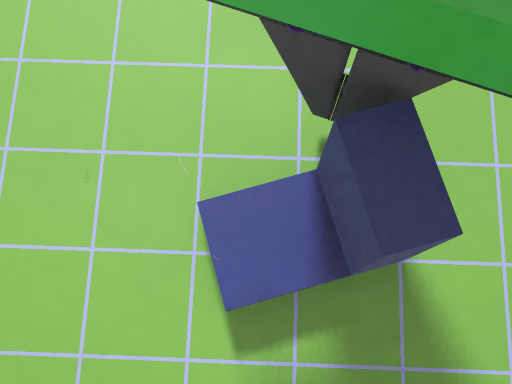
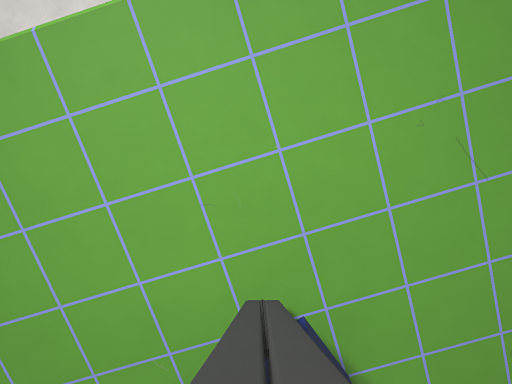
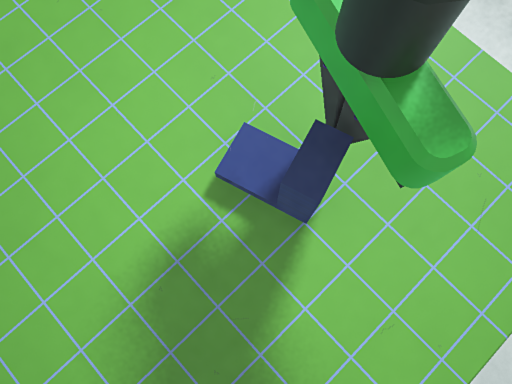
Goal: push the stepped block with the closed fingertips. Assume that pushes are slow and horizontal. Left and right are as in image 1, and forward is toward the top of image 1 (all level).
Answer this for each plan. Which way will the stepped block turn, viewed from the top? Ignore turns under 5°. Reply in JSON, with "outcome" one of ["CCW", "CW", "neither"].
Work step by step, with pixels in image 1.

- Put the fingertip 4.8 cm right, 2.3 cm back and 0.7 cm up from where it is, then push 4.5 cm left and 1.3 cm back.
Center of mass: (345, 210)
Path: (457, 164) to (344, 196)
Looking along the push, its line passes 0.8 cm right of the center of mass.
Pushing on the right turns it counterclockwise.
Answer: {"outcome": "CCW"}
